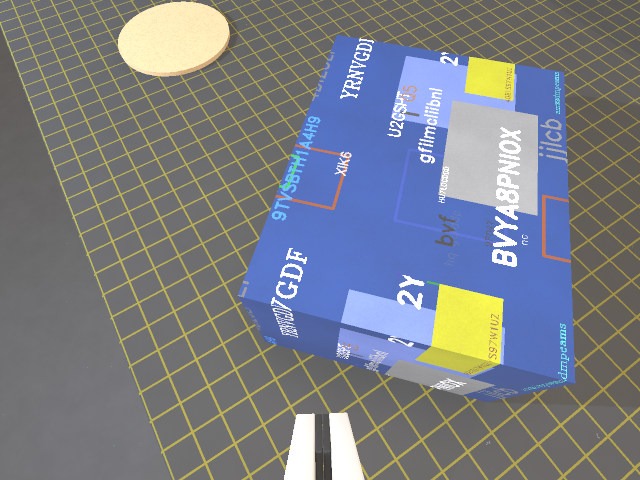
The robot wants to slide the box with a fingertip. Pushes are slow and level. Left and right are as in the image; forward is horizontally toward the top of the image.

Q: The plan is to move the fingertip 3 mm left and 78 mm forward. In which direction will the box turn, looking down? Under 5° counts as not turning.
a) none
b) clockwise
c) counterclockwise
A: b

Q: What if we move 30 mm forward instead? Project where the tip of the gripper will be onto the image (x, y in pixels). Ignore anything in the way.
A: [322, 341]

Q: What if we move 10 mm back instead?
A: [322, 456]
